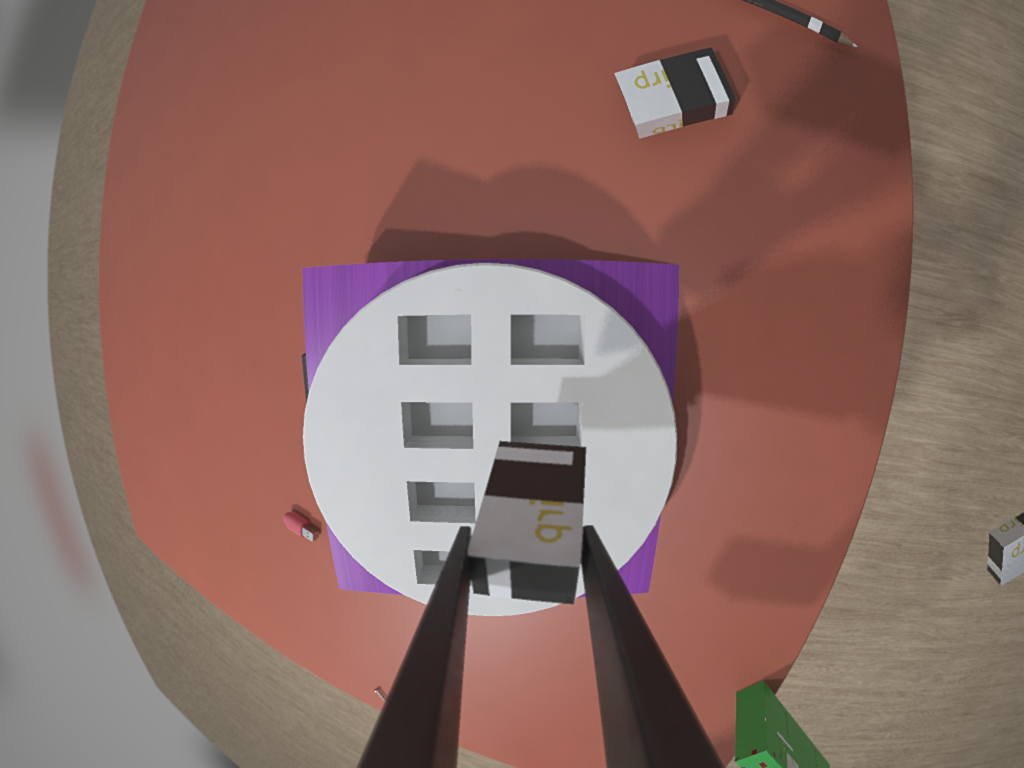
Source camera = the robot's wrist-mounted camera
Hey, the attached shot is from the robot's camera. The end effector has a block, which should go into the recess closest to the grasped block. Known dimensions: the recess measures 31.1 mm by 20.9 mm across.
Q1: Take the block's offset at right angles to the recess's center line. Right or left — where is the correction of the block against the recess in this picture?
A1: Right
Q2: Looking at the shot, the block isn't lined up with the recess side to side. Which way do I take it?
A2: Right
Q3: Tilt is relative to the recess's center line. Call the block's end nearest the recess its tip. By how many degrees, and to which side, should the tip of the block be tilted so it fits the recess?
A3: 13° to the left
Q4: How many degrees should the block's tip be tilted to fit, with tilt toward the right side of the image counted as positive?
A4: -13°
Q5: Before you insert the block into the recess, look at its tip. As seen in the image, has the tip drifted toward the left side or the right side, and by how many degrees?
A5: The right side, 13 degrees
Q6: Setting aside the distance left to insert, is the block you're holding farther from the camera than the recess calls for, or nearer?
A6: Farther
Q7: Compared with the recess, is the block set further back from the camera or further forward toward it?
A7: Further back
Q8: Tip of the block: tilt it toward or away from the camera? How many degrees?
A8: Away, 18°
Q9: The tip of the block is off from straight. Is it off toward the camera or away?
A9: toward
